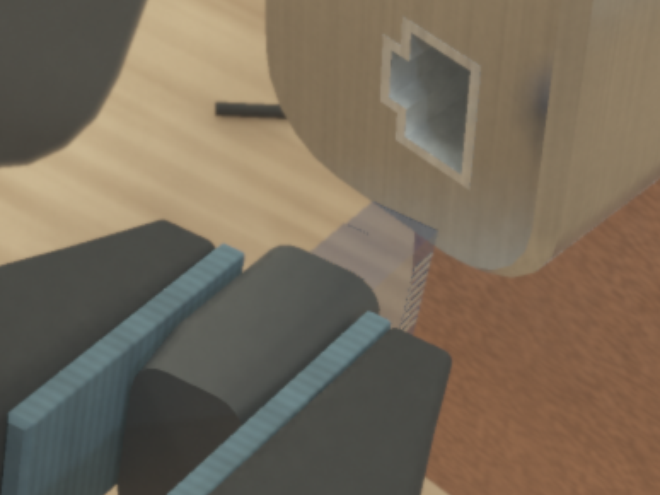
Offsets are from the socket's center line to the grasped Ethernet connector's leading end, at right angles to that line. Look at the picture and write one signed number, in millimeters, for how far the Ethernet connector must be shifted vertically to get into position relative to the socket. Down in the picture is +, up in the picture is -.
-9.8 mm
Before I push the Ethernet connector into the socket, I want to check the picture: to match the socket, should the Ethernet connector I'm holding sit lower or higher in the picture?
higher
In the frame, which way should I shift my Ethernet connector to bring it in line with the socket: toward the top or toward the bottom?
top
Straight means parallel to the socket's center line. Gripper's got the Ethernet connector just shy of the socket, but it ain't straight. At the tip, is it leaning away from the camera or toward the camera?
Away
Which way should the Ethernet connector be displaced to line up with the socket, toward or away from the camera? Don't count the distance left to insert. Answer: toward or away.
toward
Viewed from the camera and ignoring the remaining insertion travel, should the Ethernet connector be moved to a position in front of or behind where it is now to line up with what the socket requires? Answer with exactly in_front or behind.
in_front
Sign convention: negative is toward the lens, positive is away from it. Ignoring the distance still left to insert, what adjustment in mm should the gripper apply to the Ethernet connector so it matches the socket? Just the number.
-3.4
